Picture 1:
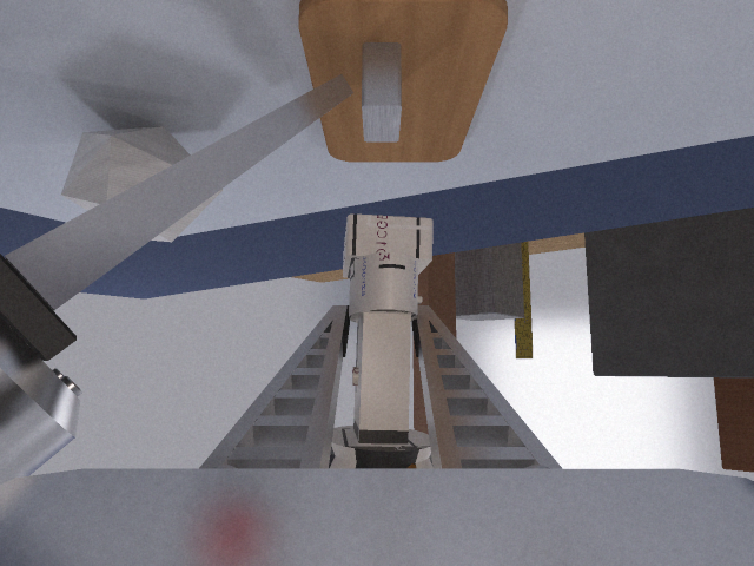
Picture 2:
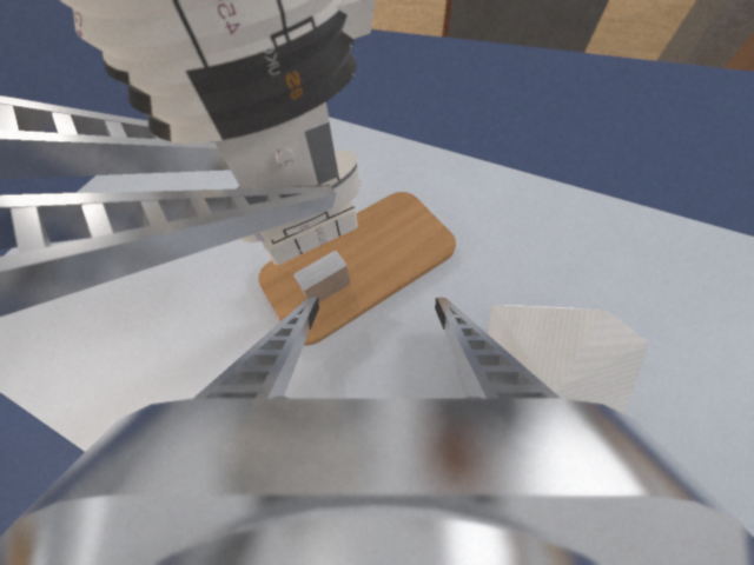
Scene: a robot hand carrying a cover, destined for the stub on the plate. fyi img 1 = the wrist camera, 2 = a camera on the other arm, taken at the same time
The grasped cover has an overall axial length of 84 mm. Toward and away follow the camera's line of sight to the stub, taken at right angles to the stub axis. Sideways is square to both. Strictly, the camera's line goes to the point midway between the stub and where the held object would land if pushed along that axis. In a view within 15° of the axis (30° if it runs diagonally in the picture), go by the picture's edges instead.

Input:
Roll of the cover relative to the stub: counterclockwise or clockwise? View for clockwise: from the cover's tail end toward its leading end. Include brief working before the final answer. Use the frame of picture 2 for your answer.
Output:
Across its leading end, its midline runs from (265, 245) to (346, 208)
Matched to the stub, that would run from (267, 248) to (344, 206)
So it's rolled about 5° clockwise
Answer: clockwise
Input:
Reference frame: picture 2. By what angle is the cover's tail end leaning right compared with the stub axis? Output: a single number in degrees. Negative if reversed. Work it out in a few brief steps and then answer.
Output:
Leading end at (307, 226)
50 mm back along its center line: (264, 109)
If it were straight, that would be at (262, 106)
The difference has a component of 1.0 px right
At about 3.94 px/mm, that's 1.0 / 3.94 = 0.3 mm
Its tail end leans asin(0.3 / 50) = 0° that way
Answer: 0
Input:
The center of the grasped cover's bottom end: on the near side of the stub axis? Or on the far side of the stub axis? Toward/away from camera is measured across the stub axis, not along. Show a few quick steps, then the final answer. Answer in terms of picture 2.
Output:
Picture 2: leading end at (307, 226), stub at (320, 269)
Picture 1: leading end at (384, 232), stub at (381, 125)
Let g be the gap along the axis, d the offset away from picture 2's camera, and s the offset to the right in picture 2
s ≈ 1.3 mm
In picture 2 it looks 17.7 mm out along the axis: 0.54 g + 0.84 d - 0.01 s = 17.7
In picture 1 it looks 29.0 mm out along the axis: 0.9 g + 0.09 d + 0.42 s = 29.0
Solving: g = 31.5 mm, d = 0.8 mm
Answer: far side
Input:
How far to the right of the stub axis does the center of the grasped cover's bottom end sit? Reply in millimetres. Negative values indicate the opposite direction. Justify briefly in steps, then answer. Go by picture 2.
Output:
Leading end at (307, 226), stub at (320, 269)
Gap along the axis ≈ 31.3 mm
Pushed straight on, it lands at (322, 267)
Its miss has a component of 2.9 px right
Scale that way ≈ 2.13 px/mm
Offset = 2.9 / 2.13 = 1.4 mm
Answer: 1.4
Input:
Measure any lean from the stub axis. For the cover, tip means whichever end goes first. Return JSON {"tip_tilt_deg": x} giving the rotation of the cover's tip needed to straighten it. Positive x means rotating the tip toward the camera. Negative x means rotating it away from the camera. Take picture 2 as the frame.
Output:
{"tip_tilt_deg": 2}
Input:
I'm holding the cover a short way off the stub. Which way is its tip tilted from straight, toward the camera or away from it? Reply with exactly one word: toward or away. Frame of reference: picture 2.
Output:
away
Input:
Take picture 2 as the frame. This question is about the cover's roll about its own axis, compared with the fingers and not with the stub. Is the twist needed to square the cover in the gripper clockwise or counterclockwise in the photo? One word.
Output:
counterclockwise
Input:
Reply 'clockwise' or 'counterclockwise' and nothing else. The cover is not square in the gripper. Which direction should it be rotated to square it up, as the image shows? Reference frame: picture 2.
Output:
counterclockwise
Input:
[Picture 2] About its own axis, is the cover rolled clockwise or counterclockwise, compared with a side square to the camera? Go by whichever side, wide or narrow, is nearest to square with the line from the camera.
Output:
counterclockwise
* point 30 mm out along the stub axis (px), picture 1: (381, 226)
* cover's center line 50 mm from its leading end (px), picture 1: (378, 415)
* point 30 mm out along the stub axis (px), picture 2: (305, 231)
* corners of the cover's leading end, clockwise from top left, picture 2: (255, 225), (334, 190), (359, 227), (275, 266)
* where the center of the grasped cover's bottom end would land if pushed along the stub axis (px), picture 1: (384, 127)
